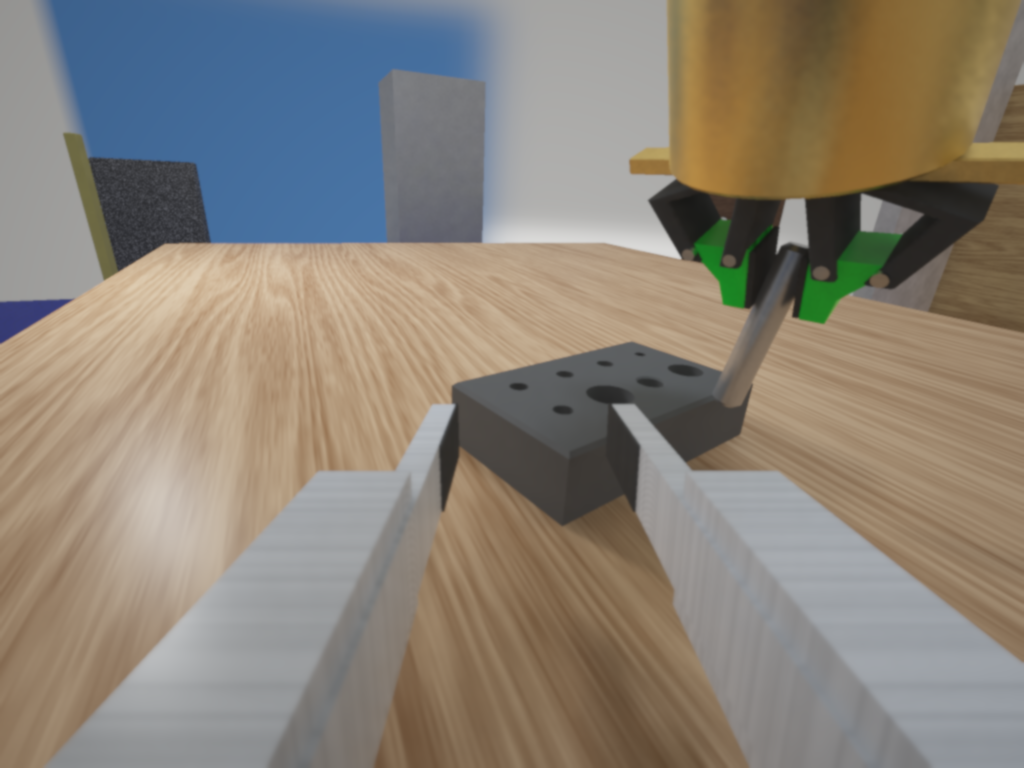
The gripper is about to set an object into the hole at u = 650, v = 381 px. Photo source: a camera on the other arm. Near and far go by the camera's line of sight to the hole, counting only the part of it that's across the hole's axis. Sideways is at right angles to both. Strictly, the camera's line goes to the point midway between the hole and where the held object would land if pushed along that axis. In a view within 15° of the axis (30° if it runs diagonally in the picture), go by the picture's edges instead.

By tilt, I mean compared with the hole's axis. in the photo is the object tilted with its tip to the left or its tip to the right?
left

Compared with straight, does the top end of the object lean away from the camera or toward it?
toward

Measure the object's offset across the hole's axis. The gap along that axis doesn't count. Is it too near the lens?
Yes

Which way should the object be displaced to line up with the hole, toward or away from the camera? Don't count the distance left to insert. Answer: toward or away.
away

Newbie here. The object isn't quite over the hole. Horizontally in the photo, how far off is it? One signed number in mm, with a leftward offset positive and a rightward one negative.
-32 mm

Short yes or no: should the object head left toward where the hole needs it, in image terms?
Yes

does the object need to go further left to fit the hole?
yes
